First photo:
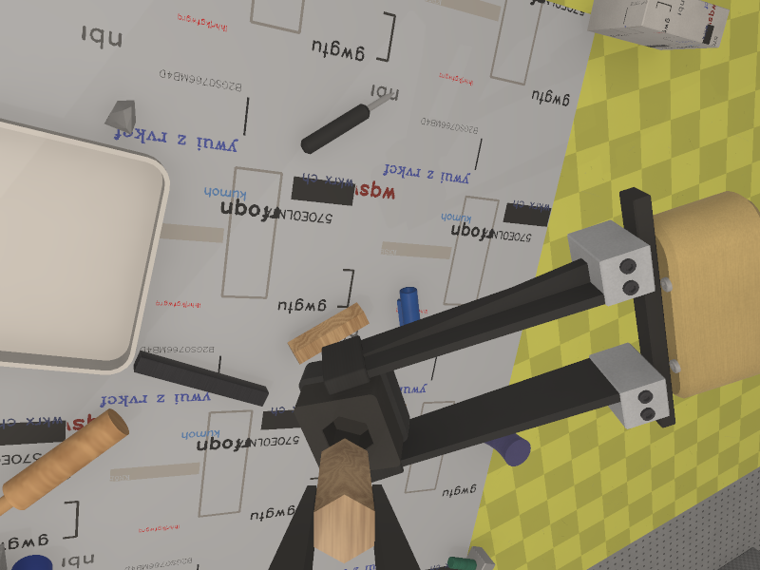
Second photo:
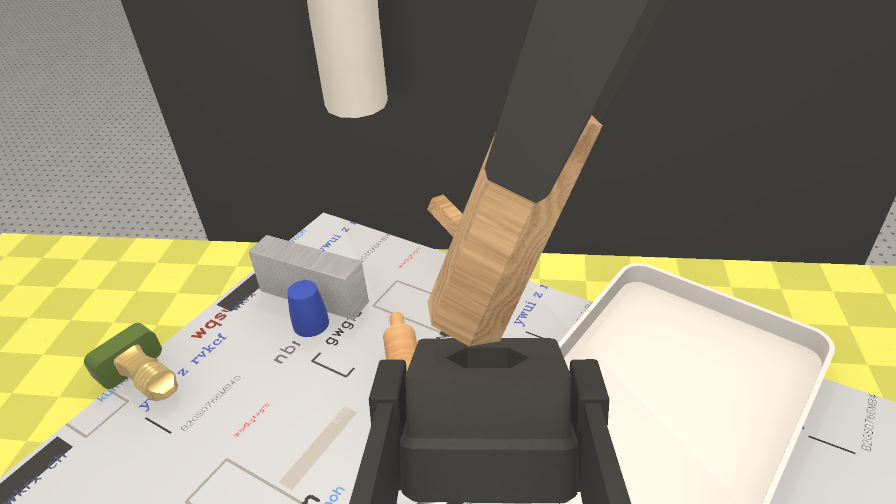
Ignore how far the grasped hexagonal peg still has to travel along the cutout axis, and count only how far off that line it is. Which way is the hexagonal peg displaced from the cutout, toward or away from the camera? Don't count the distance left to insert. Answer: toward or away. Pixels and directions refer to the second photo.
away
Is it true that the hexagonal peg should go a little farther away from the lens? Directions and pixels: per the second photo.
No
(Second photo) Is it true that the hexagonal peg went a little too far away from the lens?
Yes
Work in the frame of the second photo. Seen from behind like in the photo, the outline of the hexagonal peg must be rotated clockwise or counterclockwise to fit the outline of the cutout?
counterclockwise
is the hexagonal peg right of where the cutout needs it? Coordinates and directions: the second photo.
no
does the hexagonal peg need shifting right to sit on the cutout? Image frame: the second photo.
yes
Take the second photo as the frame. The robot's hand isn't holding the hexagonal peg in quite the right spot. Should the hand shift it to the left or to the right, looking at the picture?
It should shift it to the right.
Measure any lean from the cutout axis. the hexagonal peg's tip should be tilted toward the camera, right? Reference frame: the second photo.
yes
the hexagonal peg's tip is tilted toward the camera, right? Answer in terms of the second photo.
no
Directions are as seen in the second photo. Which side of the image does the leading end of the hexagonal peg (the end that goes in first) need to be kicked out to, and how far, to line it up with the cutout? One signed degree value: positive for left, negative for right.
-22°
